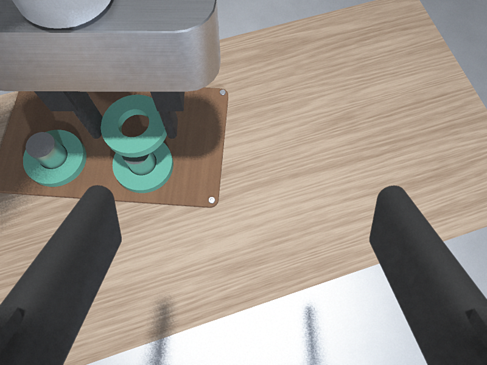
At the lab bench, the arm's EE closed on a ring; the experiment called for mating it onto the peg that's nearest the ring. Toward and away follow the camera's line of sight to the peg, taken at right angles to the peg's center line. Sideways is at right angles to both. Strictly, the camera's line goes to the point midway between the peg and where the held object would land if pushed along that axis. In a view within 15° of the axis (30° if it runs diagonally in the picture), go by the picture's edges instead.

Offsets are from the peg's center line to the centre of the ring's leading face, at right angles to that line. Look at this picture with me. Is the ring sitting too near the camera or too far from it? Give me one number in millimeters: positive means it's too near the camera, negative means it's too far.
-12 mm
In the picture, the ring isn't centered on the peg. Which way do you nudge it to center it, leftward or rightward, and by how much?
Leftward, 10 mm
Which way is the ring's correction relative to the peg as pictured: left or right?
Left
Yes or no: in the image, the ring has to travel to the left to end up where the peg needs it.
Yes
